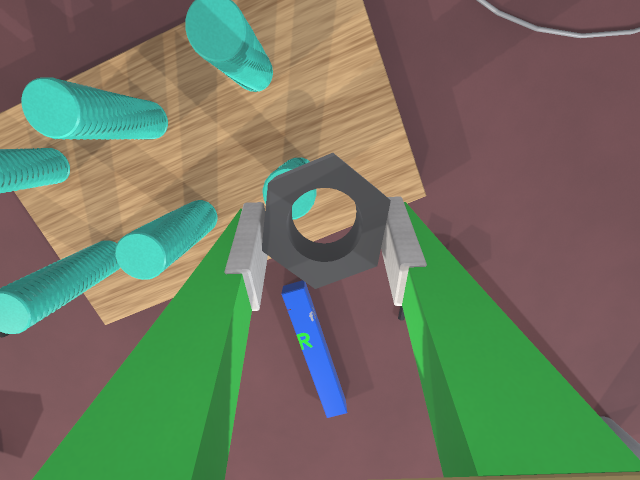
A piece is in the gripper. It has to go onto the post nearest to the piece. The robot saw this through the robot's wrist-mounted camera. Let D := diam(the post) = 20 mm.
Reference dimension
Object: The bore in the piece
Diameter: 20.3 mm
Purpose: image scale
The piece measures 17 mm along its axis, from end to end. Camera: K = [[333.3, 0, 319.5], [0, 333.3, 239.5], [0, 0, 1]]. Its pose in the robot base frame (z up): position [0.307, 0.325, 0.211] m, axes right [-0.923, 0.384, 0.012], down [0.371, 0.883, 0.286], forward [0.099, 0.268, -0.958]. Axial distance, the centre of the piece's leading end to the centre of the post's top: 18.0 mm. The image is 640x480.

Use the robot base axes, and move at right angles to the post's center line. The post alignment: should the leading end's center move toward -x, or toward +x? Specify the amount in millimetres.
10 mm +x
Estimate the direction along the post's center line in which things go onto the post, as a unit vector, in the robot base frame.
[0.00, 0.00, -1.00]
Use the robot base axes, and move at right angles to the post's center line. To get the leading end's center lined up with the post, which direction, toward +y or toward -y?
-y
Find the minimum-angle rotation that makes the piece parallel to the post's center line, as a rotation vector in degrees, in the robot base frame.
[0, -1, 0]
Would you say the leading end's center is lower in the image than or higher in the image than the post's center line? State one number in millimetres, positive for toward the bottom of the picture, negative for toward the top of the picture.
+3
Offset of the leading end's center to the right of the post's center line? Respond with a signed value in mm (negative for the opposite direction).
+12
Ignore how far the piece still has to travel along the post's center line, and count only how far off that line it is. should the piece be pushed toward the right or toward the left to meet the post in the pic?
toward the left
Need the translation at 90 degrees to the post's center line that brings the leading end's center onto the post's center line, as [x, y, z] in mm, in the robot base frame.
[10.1, -7.5, 0.0]
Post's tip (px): [289, 194]
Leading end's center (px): [324, 212]
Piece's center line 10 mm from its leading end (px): [324, 220]
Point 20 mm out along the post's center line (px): [284, 204]
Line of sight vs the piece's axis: 12 deg
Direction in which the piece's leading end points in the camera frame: [0.00, -0.29, 0.96]
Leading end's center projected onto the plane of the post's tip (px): [322, 202]
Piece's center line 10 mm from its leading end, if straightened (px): [324, 219]
